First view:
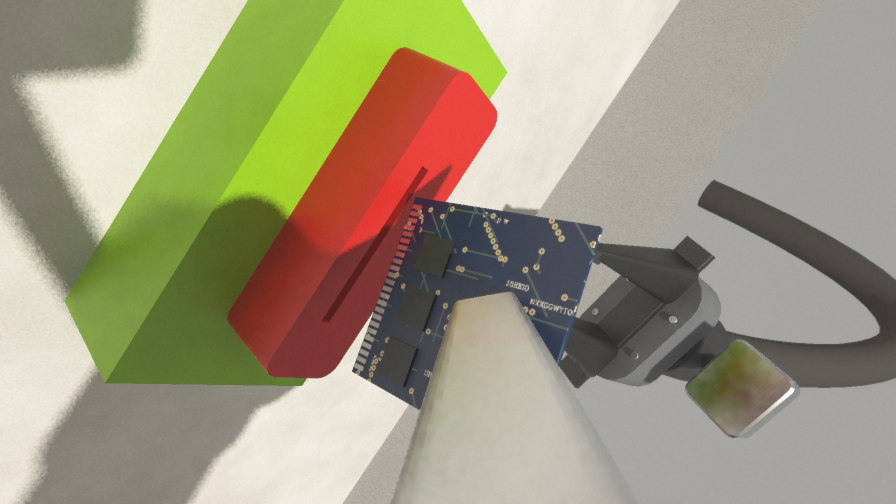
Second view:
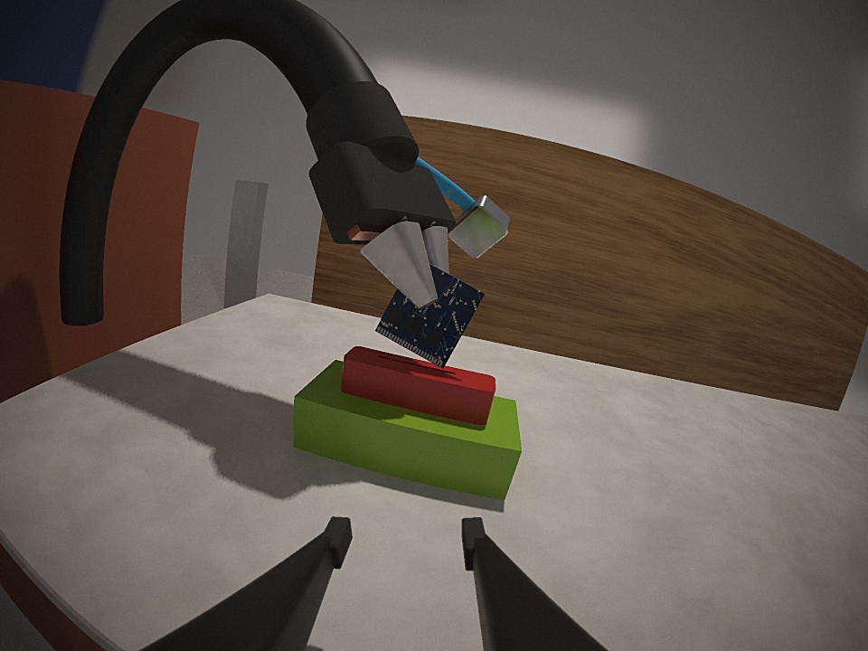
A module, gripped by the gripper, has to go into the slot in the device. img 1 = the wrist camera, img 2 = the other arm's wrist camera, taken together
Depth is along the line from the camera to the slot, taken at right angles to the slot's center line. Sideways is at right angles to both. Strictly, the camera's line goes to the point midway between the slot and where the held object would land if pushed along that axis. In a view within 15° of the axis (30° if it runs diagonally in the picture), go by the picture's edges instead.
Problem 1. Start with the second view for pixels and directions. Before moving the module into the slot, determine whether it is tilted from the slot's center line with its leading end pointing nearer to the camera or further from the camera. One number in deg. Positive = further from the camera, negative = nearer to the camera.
-7
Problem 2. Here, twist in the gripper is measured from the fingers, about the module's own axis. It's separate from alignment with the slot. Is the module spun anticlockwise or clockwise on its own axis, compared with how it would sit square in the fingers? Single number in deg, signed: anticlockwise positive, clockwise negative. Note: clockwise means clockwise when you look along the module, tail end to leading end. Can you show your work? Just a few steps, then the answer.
Across its leading end, its midline runs from (375, 331) to (442, 368)
Square in the fingers, that would run from (381, 331) to (438, 369)
So it's rolled about 22° anticlockwise
So: 22
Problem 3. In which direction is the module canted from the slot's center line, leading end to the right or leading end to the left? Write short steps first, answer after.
Leading end at (408, 349)
50 mm back along its center line: (445, 281)
If it were straight, that would be at (422, 274)
The difference has a component of 25.0 px to the right
At about 1.6 px/mm, that's 25.0 / 1.6 = 15.6 mm
Its tail end leans asin(15.6 / 50) = 18° that way, so its leading end points to the left
So: Left
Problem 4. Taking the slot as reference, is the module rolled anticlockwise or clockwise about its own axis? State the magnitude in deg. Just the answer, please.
Anticlockwise, 1 degree
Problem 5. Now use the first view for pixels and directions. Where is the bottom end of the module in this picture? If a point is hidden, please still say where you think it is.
(385, 283)
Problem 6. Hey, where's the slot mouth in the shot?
(374, 246)
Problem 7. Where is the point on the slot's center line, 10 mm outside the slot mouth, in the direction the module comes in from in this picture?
(397, 264)
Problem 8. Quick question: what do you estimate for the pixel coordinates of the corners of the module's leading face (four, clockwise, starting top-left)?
(414, 198), (418, 201), (356, 369), (351, 369)
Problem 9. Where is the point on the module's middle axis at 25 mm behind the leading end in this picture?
(453, 306)
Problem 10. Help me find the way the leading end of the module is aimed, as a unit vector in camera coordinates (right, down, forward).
[-0.74, -0.18, 0.65]
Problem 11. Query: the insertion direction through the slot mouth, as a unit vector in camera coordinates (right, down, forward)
[-0.69, -0.50, 0.52]
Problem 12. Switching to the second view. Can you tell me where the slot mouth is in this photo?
(416, 364)
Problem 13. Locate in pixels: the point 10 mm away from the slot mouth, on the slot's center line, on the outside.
(418, 350)
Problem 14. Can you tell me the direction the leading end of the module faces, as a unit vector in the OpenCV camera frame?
[-0.48, 0.87, 0.10]
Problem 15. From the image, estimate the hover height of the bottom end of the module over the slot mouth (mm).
9.6 mm
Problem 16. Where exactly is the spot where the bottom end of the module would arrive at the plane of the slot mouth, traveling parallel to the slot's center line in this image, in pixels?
(406, 363)
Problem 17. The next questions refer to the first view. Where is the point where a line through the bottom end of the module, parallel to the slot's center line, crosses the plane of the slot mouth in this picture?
(364, 265)
